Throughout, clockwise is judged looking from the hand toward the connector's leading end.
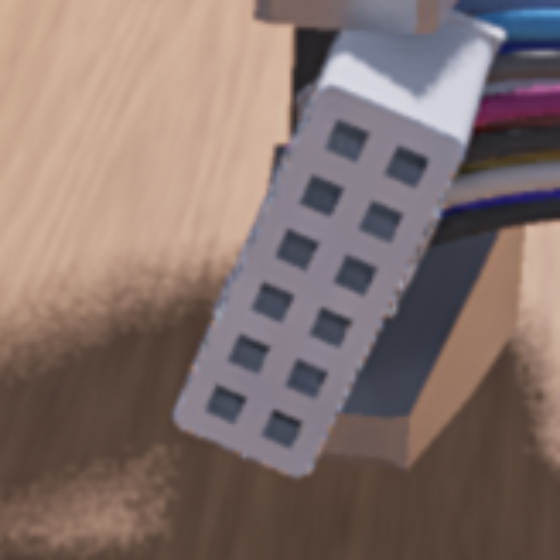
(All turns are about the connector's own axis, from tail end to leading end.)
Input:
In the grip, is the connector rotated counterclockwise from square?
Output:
yes
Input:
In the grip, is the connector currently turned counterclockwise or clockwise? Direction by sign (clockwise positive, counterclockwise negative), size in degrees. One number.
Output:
-20
